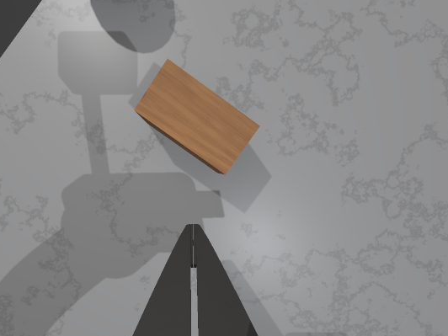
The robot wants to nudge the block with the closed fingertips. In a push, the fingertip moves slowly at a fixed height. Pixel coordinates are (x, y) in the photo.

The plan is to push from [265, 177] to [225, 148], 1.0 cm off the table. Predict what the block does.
It slides along with almost no turn.
